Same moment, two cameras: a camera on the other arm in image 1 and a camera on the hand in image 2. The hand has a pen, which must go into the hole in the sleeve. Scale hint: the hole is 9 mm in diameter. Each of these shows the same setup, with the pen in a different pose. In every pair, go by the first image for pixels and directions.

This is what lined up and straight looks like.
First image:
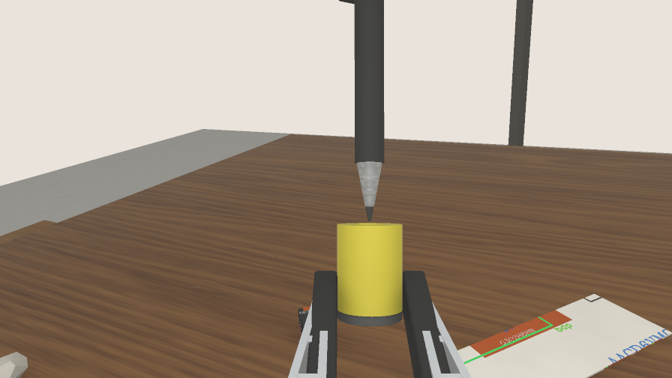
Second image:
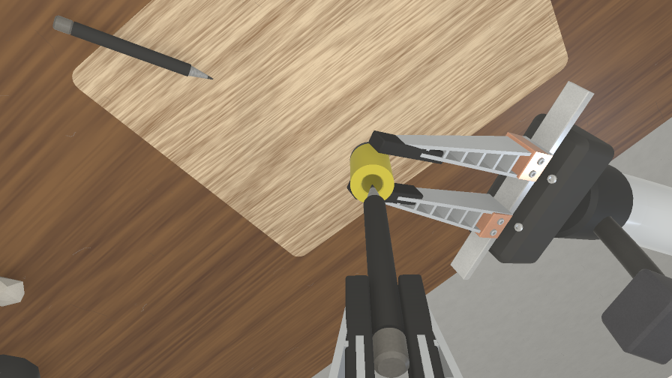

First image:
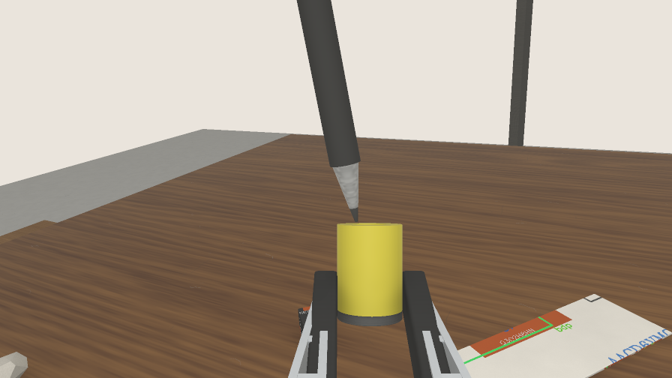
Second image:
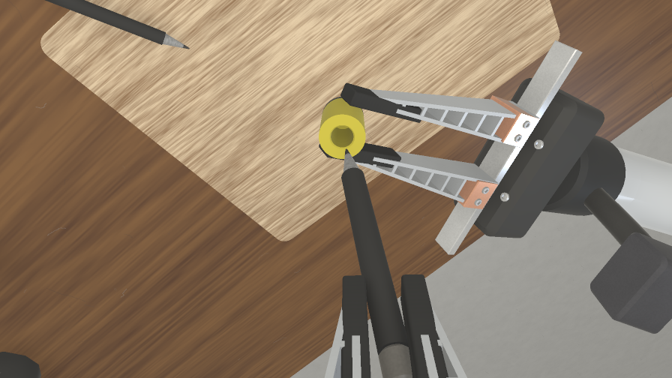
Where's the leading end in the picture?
(356, 221)
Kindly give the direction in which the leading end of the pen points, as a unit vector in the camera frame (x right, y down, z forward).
[0.19, 0.96, 0.21]

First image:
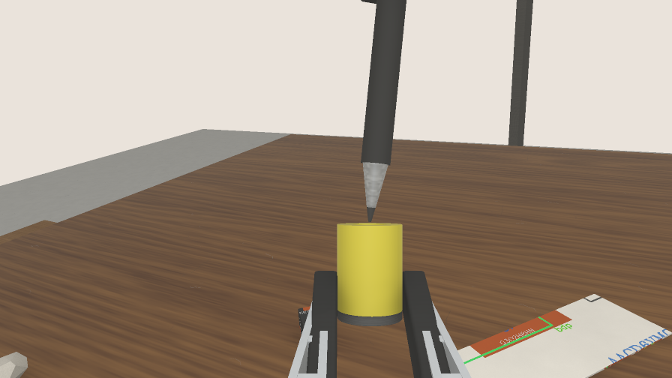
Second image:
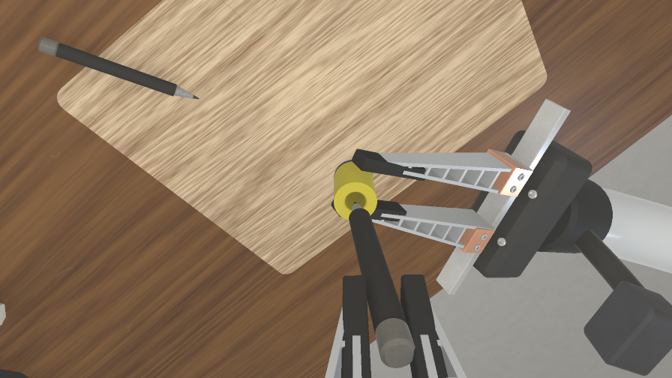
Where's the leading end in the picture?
(369, 221)
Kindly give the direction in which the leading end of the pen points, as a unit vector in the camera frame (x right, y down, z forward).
[-0.10, 1.00, 0.00]

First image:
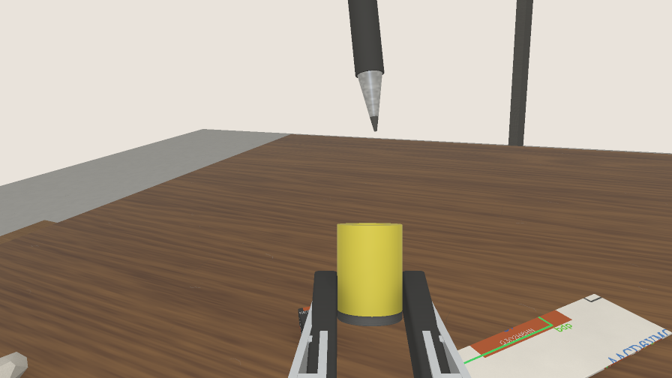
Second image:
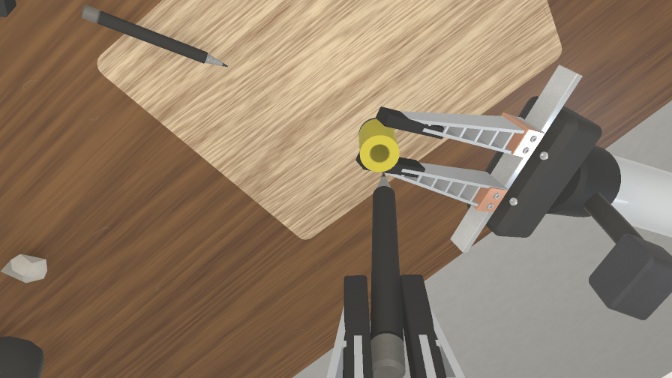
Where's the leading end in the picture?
(375, 131)
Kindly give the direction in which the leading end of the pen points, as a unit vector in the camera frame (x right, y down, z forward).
[0.10, 0.99, -0.05]

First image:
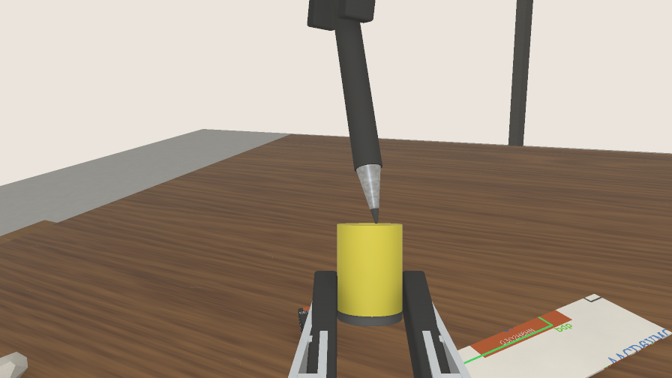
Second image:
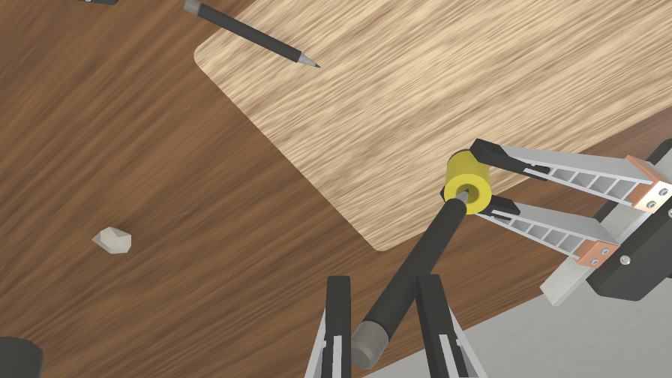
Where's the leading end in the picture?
(376, 223)
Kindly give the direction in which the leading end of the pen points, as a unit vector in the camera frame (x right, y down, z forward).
[0.13, 0.96, -0.26]

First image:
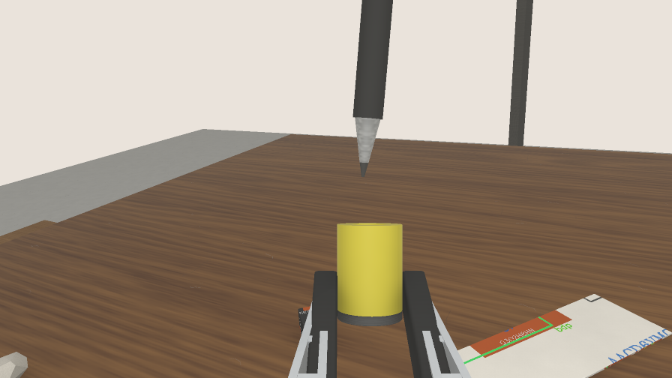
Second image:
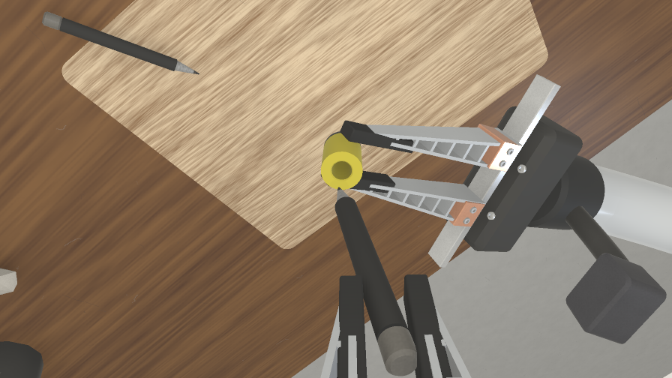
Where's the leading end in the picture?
(362, 176)
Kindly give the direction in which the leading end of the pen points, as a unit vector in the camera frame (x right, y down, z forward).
[-0.08, 0.99, 0.13]
